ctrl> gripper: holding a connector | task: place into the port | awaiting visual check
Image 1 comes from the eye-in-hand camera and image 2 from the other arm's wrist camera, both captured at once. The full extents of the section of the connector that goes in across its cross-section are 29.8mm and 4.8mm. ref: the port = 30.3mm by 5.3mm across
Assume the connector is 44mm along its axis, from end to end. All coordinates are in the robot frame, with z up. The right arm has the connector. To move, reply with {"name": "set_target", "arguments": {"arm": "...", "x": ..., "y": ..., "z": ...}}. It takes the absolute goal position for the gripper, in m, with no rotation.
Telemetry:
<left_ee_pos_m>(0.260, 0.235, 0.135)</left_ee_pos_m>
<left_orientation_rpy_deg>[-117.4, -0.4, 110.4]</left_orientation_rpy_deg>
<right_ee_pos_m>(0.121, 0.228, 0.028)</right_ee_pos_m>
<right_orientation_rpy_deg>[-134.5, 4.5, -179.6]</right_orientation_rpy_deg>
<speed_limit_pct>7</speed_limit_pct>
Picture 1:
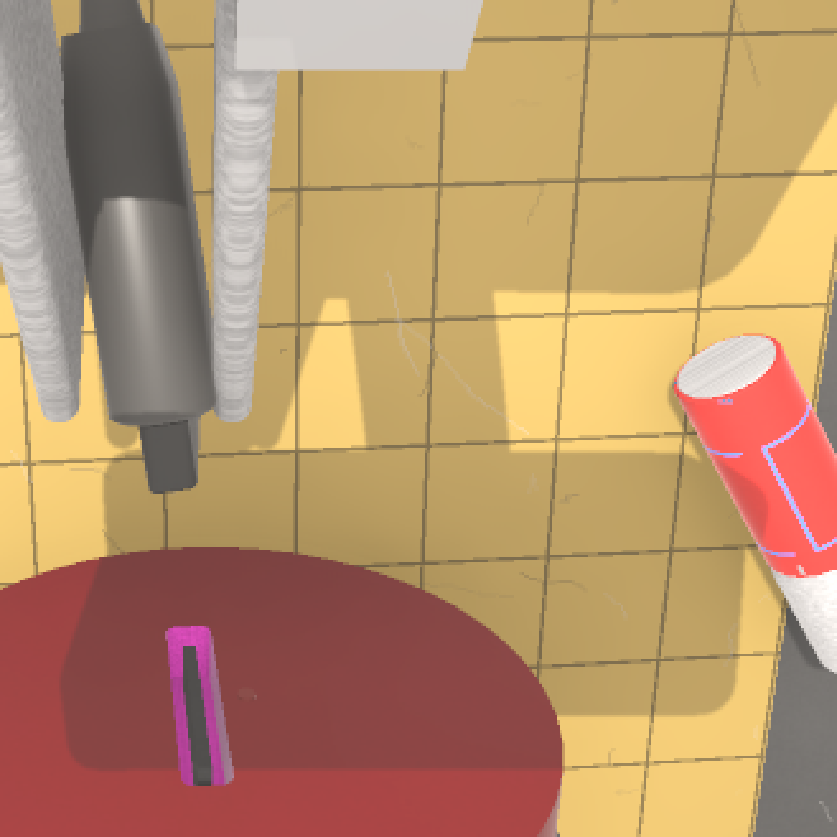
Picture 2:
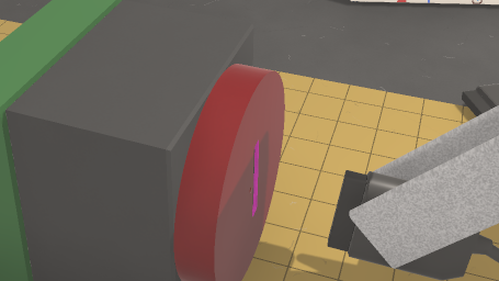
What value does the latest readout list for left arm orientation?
[-117.4, -0.4, 110.4]
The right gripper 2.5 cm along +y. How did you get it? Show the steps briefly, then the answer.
Now at (0.121, 0.228, 0.028)
Move by (0.000, 0.025, 0.000)
x: 0.121 + 0.000 = 0.121
y: 0.228 + 0.025 = 0.253
z: 0.028 + 0.000 = 0.028
Final answer: {"name": "set_target", "arguments": {"arm": "right", "x": 0.121, "y": 0.253, "z": 0.028}}
